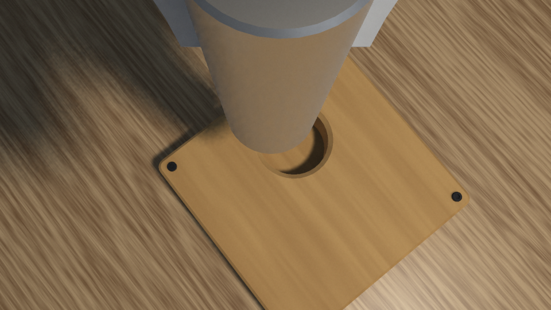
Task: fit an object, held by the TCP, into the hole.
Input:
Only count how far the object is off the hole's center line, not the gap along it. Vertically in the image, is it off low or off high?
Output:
Low
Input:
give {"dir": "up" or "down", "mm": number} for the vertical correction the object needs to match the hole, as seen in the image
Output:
{"dir": "up", "mm": 8}
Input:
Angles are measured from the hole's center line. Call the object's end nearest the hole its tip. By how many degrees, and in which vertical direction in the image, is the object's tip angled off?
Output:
2.2° up
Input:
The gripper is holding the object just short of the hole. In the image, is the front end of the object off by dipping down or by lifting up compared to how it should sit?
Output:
up
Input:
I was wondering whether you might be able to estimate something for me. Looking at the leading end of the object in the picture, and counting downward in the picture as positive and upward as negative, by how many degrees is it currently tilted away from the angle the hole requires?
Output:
-2.2°
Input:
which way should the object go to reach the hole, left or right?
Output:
right
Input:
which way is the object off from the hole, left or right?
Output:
left
